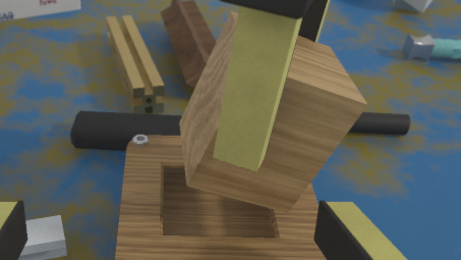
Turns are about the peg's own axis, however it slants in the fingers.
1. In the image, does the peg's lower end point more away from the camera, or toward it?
Away
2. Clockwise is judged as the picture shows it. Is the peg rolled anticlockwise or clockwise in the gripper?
Anticlockwise
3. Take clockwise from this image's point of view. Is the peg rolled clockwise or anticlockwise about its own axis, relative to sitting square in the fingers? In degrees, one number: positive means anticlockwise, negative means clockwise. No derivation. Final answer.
25
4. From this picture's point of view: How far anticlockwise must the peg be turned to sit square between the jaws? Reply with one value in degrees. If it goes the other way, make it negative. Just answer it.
-25
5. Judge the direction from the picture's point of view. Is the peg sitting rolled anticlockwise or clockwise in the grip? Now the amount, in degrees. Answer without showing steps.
25 degrees anticlockwise
